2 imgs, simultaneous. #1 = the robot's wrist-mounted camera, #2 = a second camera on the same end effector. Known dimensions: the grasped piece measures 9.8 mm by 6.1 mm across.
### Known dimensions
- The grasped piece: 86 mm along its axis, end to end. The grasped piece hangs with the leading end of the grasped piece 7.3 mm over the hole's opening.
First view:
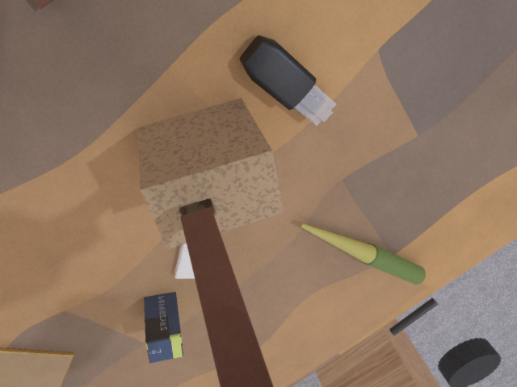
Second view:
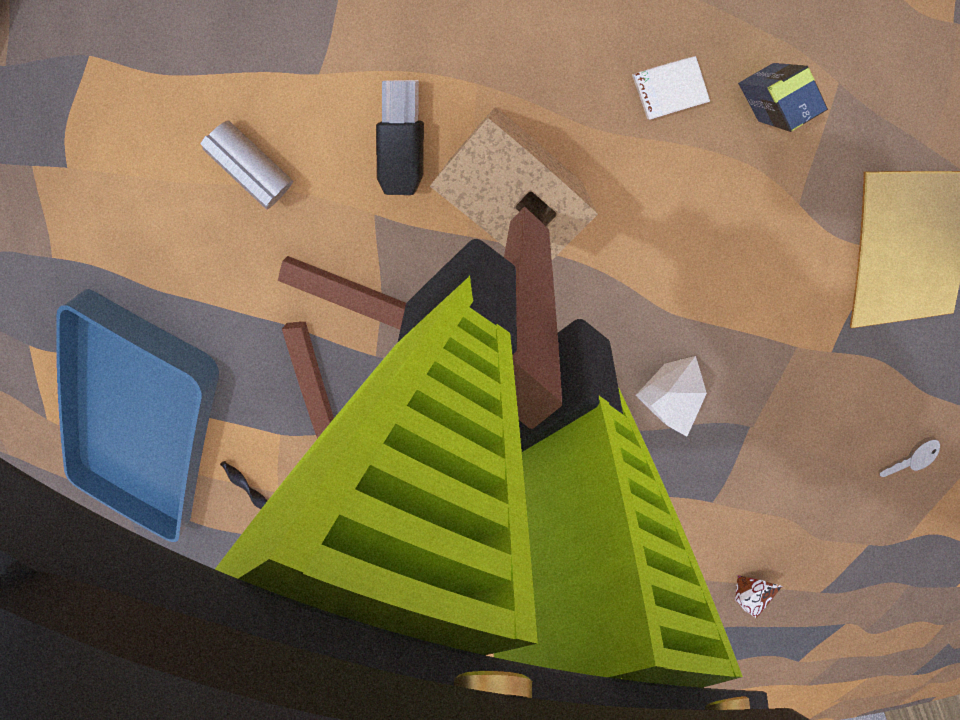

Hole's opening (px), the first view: (197, 211)
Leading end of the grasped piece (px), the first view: (198, 218)
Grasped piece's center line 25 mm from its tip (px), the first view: (215, 278)
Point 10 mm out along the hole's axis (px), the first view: (202, 231)
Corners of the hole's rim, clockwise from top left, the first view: (178, 208), (210, 198), (216, 214), (184, 224)
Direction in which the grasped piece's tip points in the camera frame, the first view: [-0.30, -0.56, 0.77]
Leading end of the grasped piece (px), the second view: (529, 225)
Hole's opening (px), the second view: (536, 211)
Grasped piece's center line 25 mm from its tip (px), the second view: (528, 253)
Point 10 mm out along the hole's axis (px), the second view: (537, 220)
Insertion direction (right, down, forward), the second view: [0.07, -0.52, 0.85]
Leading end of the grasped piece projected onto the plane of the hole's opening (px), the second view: (529, 218)
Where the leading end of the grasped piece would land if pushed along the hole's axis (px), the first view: (194, 205)
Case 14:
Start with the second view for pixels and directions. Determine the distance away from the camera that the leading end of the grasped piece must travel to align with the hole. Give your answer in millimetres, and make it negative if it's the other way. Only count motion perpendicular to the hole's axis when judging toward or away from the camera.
-2
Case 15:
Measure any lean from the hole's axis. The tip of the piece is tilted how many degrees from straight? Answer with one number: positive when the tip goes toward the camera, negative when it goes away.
-2°
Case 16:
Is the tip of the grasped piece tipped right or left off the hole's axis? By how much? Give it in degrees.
1° right
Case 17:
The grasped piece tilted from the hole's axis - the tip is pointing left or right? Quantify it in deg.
1° right
